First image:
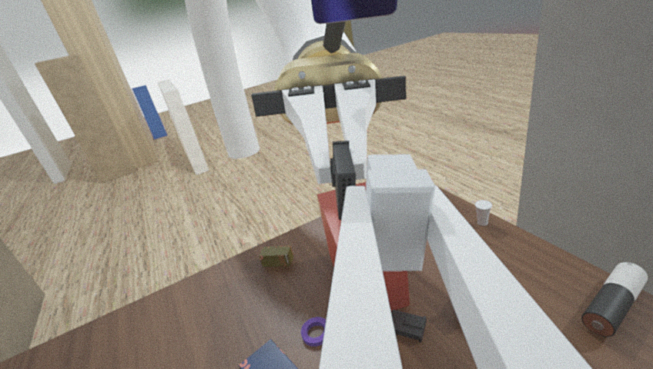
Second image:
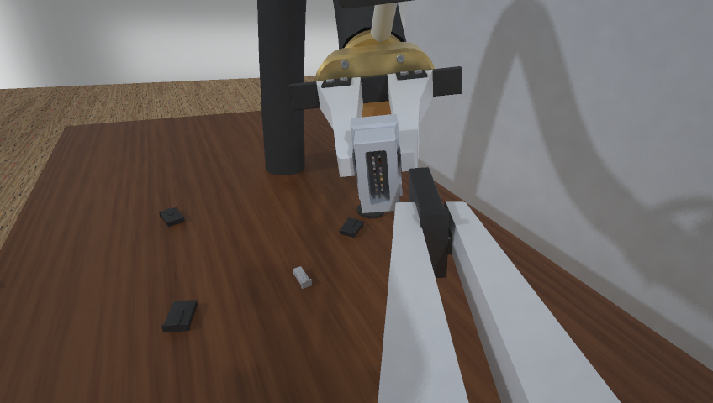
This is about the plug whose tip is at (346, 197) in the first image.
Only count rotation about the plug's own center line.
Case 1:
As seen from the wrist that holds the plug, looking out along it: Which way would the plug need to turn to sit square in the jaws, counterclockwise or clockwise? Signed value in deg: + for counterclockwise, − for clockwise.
-4
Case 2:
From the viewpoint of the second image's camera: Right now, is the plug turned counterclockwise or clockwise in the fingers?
Counterclockwise
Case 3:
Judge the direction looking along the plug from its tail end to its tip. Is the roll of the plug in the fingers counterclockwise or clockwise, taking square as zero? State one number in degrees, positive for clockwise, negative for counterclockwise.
-4
